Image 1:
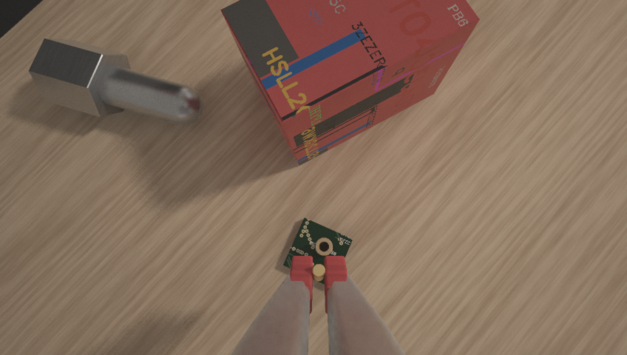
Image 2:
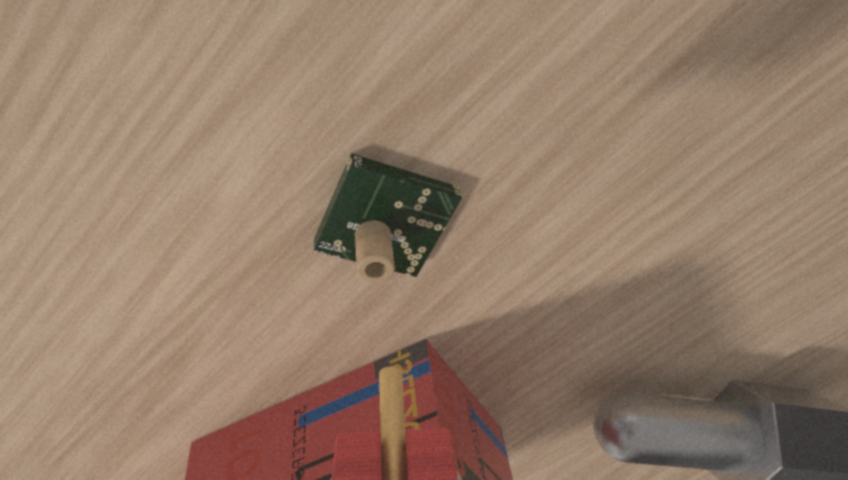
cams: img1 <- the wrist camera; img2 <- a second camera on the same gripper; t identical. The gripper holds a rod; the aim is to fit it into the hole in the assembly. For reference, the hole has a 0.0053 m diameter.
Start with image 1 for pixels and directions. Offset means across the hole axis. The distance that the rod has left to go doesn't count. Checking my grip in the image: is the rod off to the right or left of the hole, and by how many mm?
Left, 1.0 mm

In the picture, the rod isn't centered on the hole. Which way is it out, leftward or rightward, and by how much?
Leftward, 1.0 mm

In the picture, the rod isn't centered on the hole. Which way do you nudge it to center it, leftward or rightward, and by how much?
Rightward, 1.0 mm

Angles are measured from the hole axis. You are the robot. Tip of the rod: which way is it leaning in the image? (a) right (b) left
b

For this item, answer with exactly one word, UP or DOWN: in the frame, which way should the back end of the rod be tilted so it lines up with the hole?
DOWN

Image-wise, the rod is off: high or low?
Low

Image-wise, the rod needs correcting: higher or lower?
Higher
